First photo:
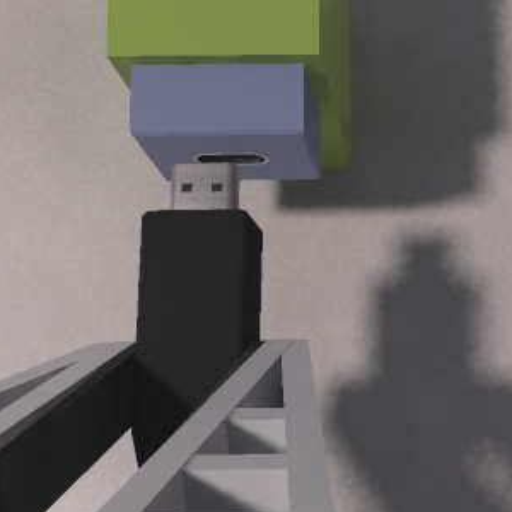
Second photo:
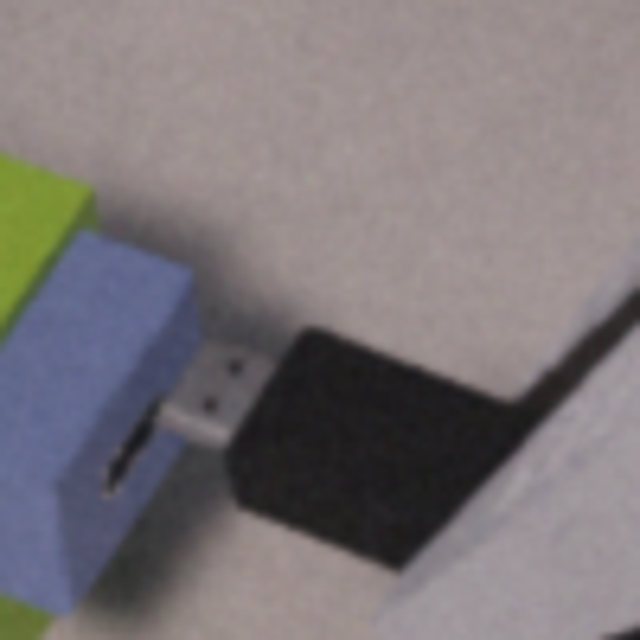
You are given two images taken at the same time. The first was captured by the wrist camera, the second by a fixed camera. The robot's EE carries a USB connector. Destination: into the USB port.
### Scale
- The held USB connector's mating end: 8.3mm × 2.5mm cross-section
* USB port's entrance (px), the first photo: (231, 159)
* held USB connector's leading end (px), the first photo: (206, 165)
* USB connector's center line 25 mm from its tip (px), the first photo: (198, 364)
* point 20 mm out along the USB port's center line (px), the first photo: (230, 303)
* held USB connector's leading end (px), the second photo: (184, 380)
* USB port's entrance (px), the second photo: (133, 445)
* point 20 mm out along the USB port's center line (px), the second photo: (375, 536)
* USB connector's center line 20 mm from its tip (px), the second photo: (427, 477)
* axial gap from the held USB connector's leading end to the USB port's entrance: 5.6 mm
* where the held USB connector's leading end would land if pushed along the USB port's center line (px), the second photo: (117, 355)
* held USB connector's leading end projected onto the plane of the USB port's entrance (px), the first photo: (206, 123)

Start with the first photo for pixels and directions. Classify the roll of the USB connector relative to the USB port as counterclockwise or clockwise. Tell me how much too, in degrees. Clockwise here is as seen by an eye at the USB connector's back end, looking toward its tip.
counterclockwise, 4 deg

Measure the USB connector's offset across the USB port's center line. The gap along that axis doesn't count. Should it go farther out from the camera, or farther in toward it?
Farther out from the camera, 10.9 mm.

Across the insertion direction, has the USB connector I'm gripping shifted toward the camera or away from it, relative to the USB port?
It has shifted toward the camera.

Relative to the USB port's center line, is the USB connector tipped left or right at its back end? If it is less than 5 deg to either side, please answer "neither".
neither

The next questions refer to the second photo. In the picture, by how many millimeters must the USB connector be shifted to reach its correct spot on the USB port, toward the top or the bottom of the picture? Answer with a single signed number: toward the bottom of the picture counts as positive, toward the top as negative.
+5.7 mm

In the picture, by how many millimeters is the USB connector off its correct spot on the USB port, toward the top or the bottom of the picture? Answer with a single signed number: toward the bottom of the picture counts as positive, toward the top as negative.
-5.7 mm
